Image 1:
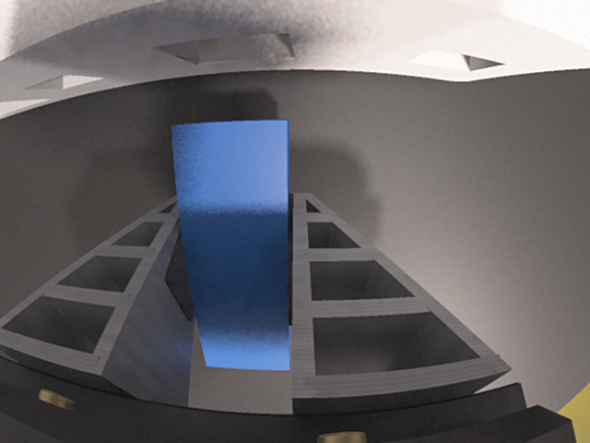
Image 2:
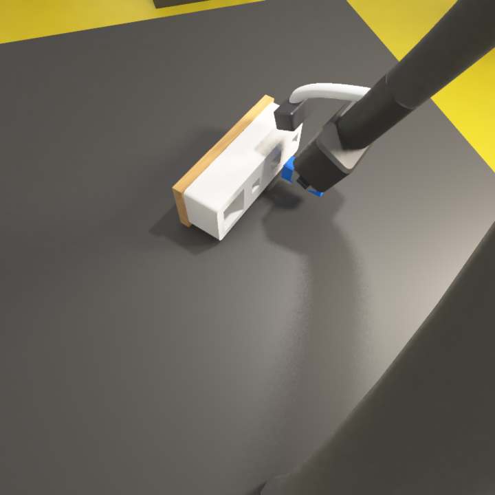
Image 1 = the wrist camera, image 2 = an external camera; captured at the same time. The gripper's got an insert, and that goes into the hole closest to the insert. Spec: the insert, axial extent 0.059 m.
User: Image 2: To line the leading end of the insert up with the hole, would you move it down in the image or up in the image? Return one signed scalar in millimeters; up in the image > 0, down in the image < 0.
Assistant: -0.7
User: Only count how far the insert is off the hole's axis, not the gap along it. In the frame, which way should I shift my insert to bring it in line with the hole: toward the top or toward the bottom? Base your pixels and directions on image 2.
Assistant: bottom
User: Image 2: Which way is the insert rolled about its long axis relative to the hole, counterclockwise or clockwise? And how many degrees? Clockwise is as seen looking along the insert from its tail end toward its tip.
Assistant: 3 degrees clockwise
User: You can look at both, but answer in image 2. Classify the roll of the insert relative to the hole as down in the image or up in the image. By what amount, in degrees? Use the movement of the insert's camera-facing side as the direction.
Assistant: 3 degrees up
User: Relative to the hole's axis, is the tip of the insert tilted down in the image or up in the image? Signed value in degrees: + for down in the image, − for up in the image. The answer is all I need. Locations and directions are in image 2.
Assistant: 0
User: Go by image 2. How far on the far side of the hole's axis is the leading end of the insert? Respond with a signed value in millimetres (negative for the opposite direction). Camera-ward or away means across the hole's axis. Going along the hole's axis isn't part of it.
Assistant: 0.6
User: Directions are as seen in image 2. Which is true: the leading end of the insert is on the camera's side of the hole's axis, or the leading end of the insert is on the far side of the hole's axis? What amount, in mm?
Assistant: 0.6 mm to the far side
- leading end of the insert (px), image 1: (237, 120)
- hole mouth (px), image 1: (233, 51)
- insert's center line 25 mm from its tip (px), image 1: (242, 230)
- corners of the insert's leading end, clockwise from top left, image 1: (171, 125), (203, 122), (289, 119), (287, 120)
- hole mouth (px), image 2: (276, 162)
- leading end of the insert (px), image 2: (286, 166)
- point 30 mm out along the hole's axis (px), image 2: (295, 171)
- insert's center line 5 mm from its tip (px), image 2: (289, 168)
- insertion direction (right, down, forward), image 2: [-0.83, -0.49, 0.28]
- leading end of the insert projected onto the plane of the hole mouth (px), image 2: (276, 161)
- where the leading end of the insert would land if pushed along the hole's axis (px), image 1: (237, 51)
